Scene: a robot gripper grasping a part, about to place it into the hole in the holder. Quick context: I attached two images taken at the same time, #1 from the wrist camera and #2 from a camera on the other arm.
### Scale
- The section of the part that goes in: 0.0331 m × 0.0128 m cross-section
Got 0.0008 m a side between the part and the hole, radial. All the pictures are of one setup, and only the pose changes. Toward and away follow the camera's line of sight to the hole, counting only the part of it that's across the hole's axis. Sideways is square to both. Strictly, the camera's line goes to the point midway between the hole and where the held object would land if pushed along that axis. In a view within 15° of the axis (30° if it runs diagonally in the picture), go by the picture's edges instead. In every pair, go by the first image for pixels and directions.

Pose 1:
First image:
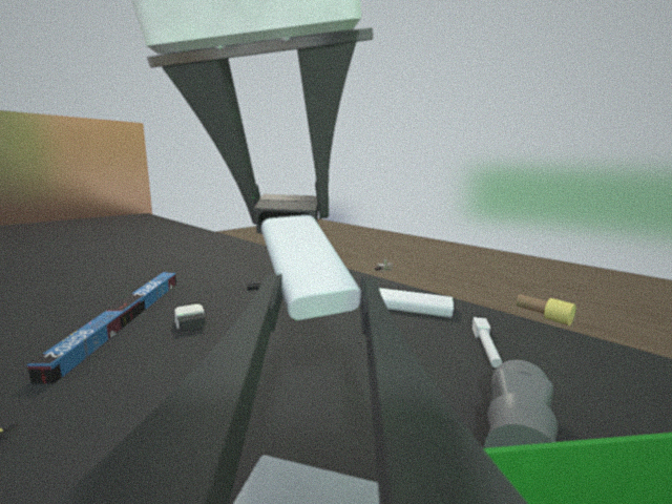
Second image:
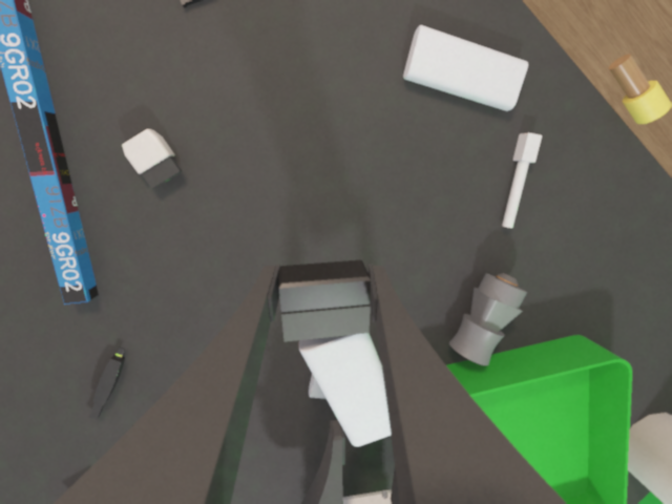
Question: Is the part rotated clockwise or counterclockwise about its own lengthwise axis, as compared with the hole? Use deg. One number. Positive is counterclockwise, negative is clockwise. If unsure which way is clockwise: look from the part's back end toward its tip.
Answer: 0
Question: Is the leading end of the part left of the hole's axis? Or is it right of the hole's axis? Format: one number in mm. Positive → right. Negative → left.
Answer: 2.7
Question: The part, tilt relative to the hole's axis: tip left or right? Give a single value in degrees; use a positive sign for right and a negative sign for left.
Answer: -18

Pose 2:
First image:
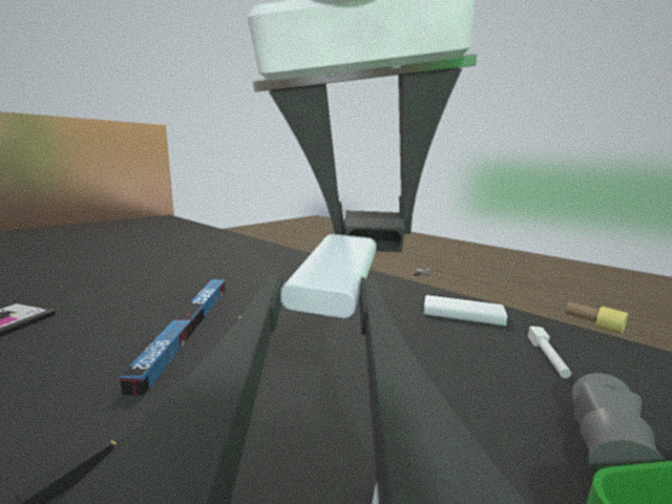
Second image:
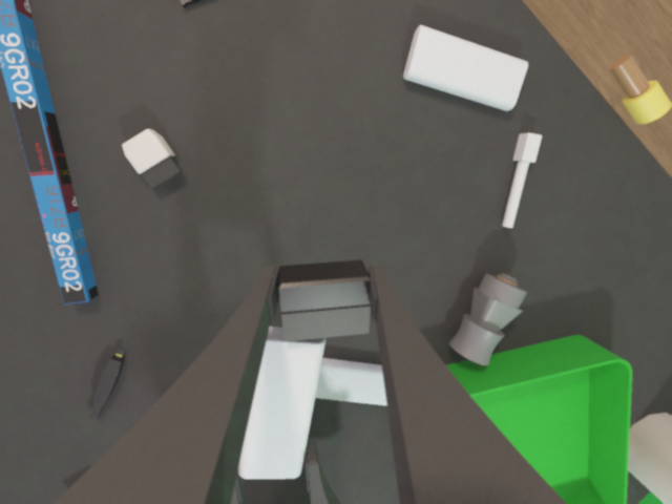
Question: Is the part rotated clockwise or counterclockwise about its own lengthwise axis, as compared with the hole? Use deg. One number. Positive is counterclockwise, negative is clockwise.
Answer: 0
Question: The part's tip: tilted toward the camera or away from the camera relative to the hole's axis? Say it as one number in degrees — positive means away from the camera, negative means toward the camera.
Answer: 11
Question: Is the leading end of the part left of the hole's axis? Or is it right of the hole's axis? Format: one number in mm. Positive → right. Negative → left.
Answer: -16.1
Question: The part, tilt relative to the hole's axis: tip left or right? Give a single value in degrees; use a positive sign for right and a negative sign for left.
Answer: 10

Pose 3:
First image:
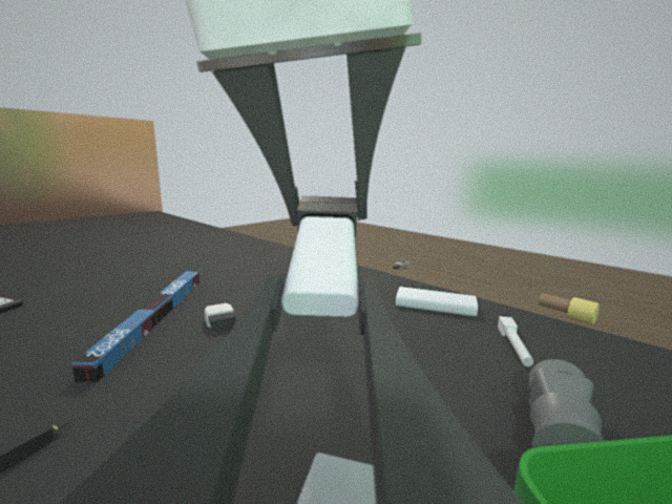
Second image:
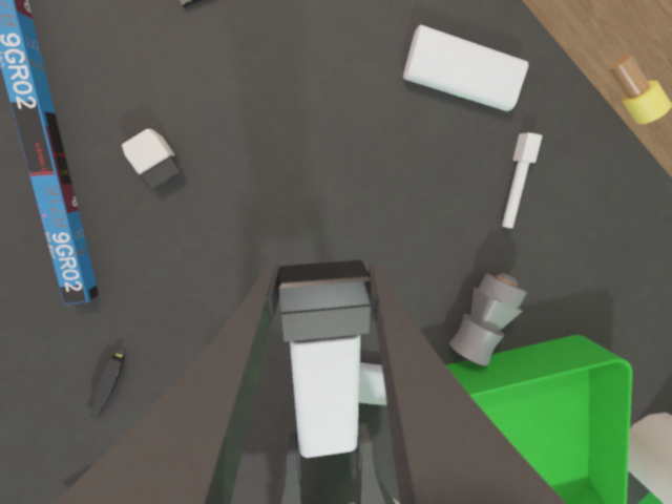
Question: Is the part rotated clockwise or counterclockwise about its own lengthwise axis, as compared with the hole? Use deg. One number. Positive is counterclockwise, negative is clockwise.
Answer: 0
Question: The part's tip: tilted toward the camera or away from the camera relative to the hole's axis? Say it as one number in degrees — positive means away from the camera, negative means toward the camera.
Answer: 0
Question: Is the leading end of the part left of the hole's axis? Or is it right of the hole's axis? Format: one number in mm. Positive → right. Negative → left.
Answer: 0.0
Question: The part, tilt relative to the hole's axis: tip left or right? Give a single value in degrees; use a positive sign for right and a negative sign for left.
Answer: 0
